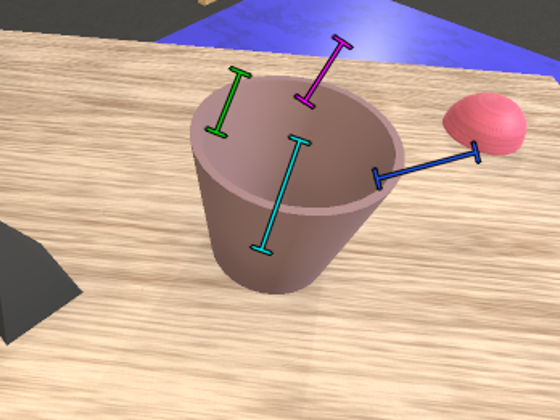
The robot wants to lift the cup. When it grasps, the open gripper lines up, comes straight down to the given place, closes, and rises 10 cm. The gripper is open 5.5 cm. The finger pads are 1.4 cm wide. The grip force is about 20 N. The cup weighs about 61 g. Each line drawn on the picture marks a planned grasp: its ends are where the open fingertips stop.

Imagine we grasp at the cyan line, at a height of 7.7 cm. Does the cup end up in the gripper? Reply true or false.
false
